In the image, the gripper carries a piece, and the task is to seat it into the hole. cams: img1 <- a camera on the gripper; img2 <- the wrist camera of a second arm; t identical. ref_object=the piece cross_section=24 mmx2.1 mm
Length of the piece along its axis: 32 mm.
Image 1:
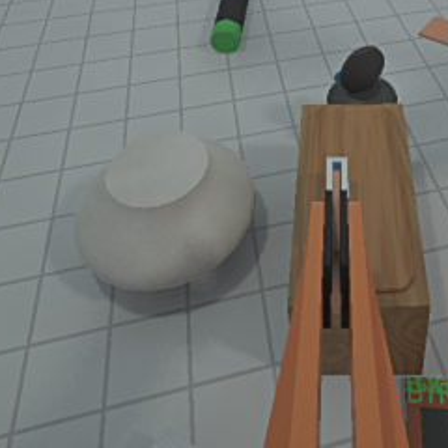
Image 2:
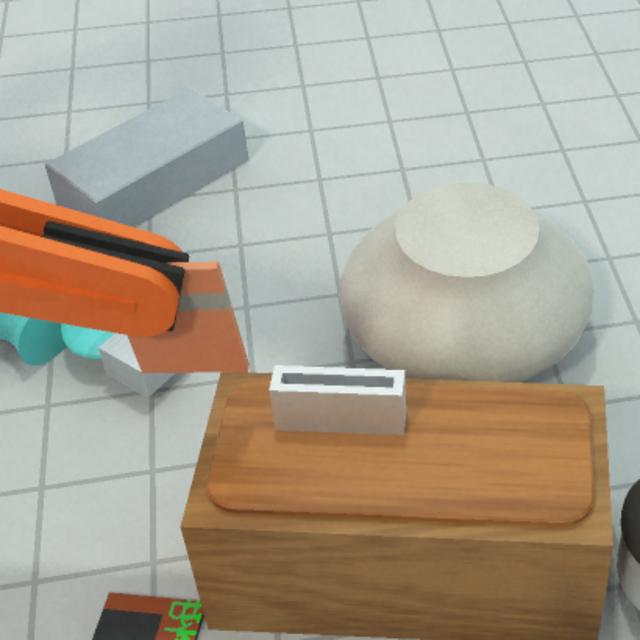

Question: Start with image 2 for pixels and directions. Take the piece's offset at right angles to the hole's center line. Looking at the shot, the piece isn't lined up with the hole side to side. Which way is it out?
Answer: Left

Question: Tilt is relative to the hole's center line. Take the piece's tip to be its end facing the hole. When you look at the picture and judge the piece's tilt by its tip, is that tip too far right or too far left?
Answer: The tip is too far right.

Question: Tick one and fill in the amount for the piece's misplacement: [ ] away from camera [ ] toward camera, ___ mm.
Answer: Away from camera, 9 mm

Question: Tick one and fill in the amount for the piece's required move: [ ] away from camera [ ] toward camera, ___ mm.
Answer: Toward camera, 9 mm
